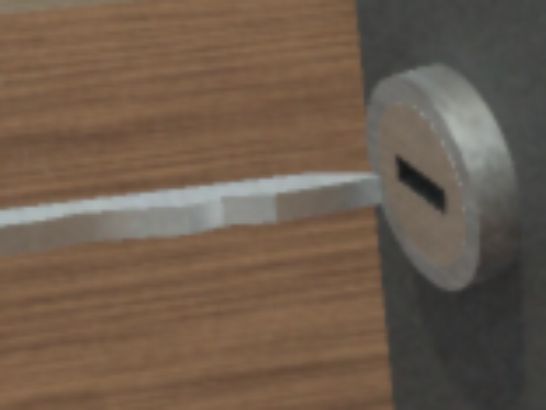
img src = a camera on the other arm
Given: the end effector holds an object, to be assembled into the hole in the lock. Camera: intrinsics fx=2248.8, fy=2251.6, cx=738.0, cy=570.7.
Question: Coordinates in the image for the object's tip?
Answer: x=373, y=187
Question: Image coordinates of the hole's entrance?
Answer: x=421, y=185
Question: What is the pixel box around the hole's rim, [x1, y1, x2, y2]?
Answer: [395, 153, 447, 217]
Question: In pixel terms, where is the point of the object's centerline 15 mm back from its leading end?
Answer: x=191, y=210
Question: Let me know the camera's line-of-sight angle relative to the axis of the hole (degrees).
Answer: 65
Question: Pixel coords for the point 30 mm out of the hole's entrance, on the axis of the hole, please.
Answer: x=62, y=301
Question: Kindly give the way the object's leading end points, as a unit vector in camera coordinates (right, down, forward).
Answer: [0.77, -0.21, 0.60]
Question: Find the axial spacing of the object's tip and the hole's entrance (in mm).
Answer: 6
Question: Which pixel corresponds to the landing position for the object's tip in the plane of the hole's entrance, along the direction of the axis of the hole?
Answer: x=438, y=167
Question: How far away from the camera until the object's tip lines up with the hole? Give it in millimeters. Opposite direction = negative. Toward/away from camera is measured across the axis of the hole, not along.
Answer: 4
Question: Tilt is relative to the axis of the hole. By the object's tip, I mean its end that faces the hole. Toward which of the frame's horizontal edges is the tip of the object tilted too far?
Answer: Toward the bottom edge
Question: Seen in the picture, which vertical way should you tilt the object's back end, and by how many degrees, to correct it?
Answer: Down, 9°
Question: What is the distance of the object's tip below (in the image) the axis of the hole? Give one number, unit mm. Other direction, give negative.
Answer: -1
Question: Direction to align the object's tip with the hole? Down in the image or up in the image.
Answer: down
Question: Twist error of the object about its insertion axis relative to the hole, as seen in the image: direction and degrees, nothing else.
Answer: counterclockwise 16°
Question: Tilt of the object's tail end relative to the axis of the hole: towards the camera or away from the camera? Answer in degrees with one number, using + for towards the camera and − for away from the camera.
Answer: 6
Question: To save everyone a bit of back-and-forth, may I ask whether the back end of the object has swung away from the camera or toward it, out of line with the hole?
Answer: Toward
